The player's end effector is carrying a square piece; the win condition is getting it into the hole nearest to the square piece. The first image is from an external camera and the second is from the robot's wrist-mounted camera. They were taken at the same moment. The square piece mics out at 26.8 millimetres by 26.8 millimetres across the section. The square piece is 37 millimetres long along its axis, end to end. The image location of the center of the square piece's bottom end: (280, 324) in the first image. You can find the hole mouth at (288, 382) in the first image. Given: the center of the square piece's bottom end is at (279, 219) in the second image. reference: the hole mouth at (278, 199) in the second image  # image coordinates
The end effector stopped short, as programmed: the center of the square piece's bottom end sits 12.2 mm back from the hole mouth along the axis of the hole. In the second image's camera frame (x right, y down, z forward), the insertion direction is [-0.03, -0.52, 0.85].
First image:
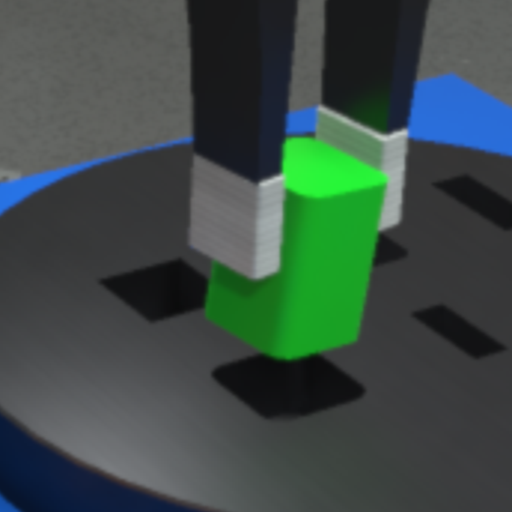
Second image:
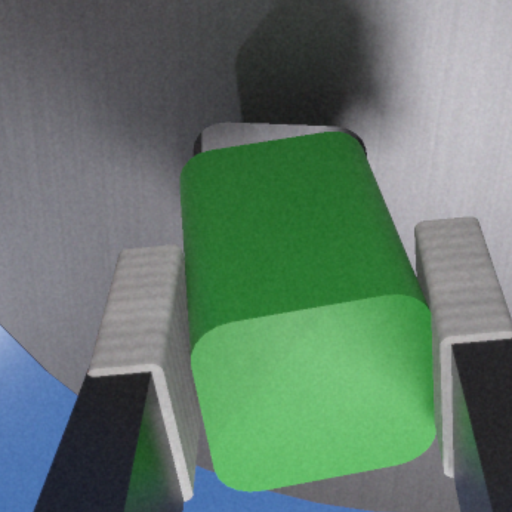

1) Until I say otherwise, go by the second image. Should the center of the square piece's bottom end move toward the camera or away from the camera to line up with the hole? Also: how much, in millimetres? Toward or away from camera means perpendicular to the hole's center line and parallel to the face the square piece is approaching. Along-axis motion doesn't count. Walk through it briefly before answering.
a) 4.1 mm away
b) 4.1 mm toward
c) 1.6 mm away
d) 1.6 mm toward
The second image: leading end at (279, 219), hole at (278, 199)
The first image: leading end at (280, 324), hole at (288, 382)
Let g be the gap along the axis, d the offset away from the second image's camera, and s the offset to the right in the second image
s ≈ 0.2 mm
In the second image it looks 2.9 mm out along the axis: 0.52 g + 0.85 d = 2.9
In the first image it looks 12.3 mm out along the axis: 0.87 g - 0.38 d + 0.31 s = 12.3
Solving: g = 12.3 mm, d = -4.1 mm
=> a
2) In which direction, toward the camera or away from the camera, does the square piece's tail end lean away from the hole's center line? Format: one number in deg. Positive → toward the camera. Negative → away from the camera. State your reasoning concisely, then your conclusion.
If it were straight, the square piece would be seen about 33° from end-on
It's seen about 34° from end-on
Its tail end leans 34 - 33 = 1° away from the camera, so its leading end points toward the camera
=> -1
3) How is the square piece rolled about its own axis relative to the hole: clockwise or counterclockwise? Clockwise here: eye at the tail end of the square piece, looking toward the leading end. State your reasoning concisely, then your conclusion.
Across its leading end, its midline runs from (189, 234) to (368, 204)
Matched to the hole, that would run from (188, 222) to (368, 216)
So it's rolled about 9° counterclockwise
=> counterclockwise
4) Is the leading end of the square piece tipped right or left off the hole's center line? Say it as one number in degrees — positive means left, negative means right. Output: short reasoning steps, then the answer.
Leading end at (279, 219)
30 mm back along its center line: (310, 356)
If it were straight, that would be at (278, 355)
The difference has a component of 32.0 px right
At about 8.35 px/mm, that's 32.0 / 8.35 = 3.8 mm
Its tail end leans asin(3.8 / 30) = 7° that way, so its leading end points left
=> 7
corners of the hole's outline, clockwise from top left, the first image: (201, 370), (302, 340), (375, 394), (273, 426)
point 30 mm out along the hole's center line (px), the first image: (296, 259)
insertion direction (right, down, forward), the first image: [-0.04, 0.87, 0.49]
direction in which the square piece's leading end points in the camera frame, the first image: [-0.15, 0.89, 0.42]
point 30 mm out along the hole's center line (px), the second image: (277, 318)
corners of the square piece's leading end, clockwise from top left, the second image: (173, 155), (362, 125), (373, 275), (203, 304)
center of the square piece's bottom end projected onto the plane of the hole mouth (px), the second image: (279, 177)
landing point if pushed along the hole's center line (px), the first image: (277, 374)
